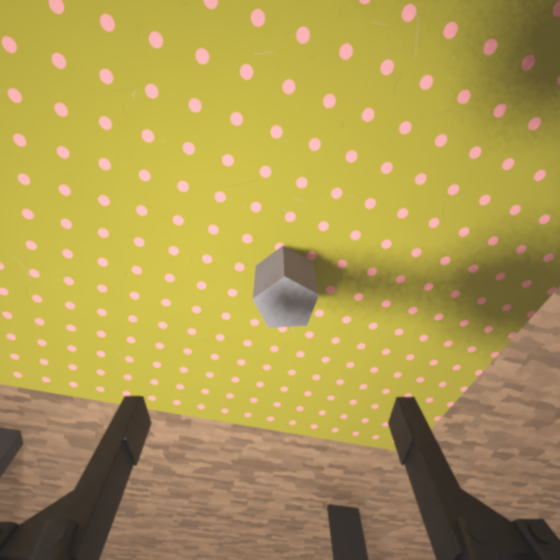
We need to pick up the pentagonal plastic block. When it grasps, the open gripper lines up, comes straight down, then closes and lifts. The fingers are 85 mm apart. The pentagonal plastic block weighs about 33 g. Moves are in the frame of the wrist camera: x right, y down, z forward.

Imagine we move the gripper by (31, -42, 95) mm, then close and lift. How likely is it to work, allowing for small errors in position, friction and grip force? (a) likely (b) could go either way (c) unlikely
b
